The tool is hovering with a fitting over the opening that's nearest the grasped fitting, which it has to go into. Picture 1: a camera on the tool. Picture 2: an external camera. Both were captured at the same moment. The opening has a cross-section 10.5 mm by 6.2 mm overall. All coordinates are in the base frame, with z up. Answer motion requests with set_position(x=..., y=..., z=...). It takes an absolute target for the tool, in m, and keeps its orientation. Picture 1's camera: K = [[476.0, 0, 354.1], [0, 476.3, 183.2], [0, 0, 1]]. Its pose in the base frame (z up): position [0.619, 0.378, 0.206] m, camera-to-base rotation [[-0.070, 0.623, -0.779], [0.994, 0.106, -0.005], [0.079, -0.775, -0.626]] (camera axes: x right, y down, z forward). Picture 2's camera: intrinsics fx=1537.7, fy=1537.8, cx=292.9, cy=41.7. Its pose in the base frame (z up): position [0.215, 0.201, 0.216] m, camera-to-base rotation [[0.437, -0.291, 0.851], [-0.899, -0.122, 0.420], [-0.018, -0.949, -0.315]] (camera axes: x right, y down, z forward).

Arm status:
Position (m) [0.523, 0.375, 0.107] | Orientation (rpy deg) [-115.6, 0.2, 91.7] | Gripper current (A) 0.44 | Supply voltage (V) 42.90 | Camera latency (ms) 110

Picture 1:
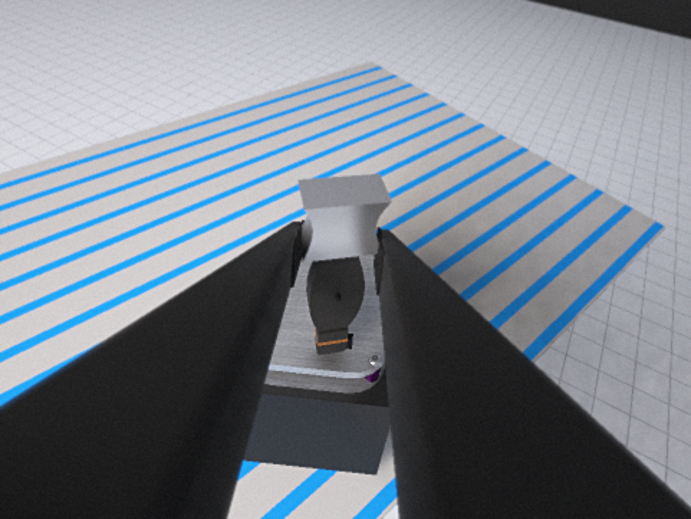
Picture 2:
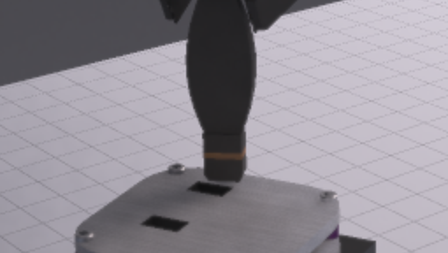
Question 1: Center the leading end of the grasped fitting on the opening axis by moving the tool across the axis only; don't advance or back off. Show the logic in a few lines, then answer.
Now at [0.523, 0.375, 0.107]
Move by [-0.004, 0.002, 0.000]
x: 0.523 - 0.004 = 0.519
y: 0.375 + 0.002 = 0.377
z: 0.107 + 0.000 = 0.107
Answer: set_position(x=0.519, y=0.377, z=0.107)
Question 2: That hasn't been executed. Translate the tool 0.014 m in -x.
set_position(x=0.509, y=0.375, z=0.107)
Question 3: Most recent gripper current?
0.44 A
